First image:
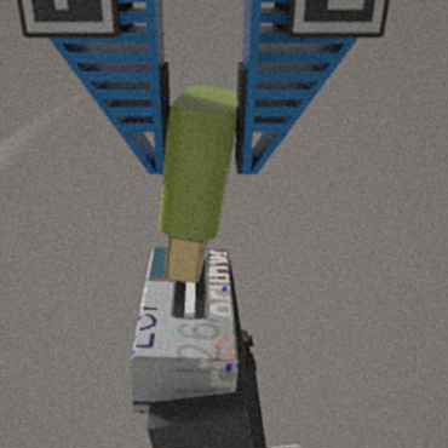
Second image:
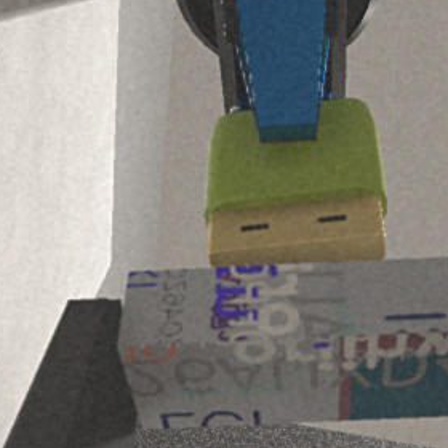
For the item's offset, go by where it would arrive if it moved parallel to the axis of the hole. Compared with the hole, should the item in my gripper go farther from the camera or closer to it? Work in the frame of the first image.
It should go farther from the camera.
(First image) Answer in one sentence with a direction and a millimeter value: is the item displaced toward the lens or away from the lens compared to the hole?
It is displaced 4.9 mm toward the lens.
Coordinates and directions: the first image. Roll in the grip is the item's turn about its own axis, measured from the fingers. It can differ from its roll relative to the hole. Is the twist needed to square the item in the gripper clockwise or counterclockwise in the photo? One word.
counterclockwise
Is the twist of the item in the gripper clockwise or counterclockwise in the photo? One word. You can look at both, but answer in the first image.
clockwise
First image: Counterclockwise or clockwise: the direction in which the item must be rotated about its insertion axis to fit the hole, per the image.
counterclockwise
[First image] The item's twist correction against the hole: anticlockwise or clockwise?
The twist correction is anticlockwise.
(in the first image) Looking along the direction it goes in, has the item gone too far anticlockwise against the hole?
No
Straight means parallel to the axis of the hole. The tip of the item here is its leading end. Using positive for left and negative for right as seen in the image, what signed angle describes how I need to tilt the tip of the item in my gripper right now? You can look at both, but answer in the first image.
-5°
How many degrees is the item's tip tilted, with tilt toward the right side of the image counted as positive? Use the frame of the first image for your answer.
-5°
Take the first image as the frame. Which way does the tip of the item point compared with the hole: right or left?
Left
